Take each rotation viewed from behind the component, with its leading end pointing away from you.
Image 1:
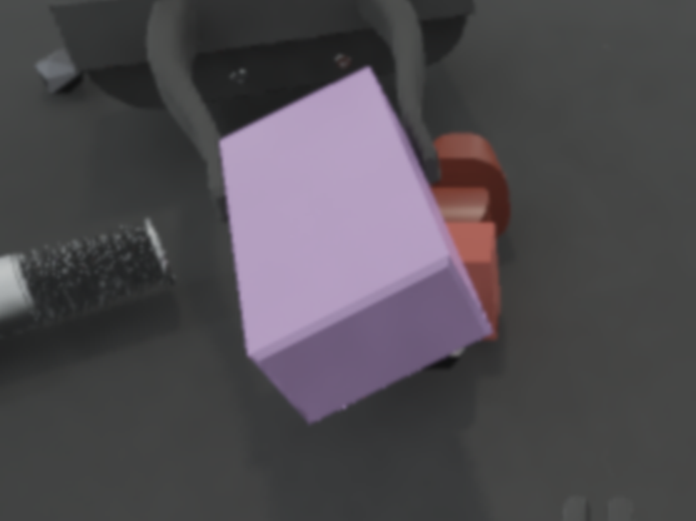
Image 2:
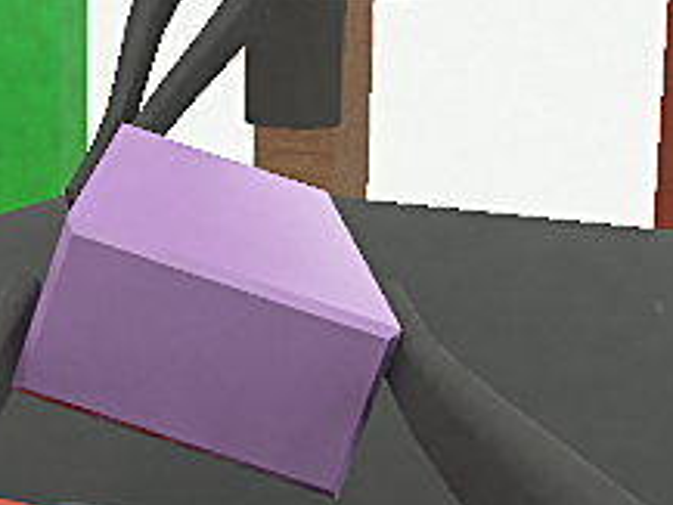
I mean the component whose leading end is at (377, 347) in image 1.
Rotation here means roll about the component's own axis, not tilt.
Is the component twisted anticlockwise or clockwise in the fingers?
clockwise

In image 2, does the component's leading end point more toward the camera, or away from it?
away
